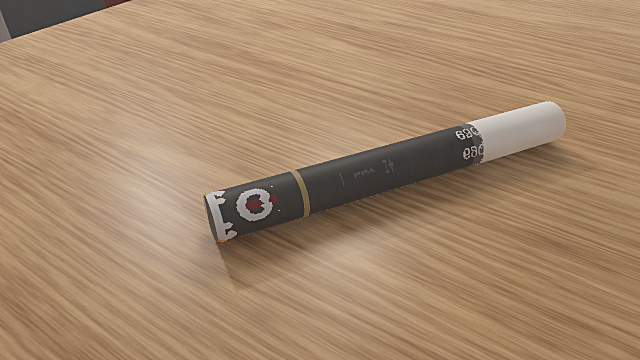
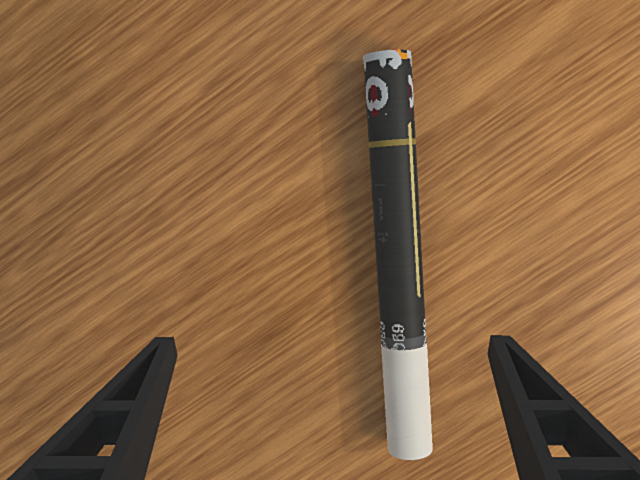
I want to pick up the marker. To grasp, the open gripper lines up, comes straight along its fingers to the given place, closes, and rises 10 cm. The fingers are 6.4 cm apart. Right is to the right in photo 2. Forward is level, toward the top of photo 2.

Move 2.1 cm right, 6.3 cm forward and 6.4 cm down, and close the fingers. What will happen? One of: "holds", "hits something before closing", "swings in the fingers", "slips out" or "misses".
misses

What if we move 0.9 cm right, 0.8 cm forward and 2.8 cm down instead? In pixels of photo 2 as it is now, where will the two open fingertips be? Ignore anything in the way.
[242, 281] and [501, 279]

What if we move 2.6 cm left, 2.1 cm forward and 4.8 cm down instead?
[129, 220] and [355, 217]

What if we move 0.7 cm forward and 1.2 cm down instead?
[188, 299] and [477, 297]

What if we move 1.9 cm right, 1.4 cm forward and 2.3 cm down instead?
[280, 262] and [549, 259]

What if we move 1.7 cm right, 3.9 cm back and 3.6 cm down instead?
[279, 442] and [515, 442]

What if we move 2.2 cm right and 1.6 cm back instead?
[281, 421] and [592, 421]
